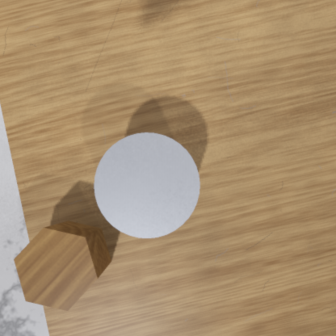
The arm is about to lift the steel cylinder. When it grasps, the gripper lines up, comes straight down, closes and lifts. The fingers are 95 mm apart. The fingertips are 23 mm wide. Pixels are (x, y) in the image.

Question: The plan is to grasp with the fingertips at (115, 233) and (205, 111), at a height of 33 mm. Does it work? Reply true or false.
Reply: true
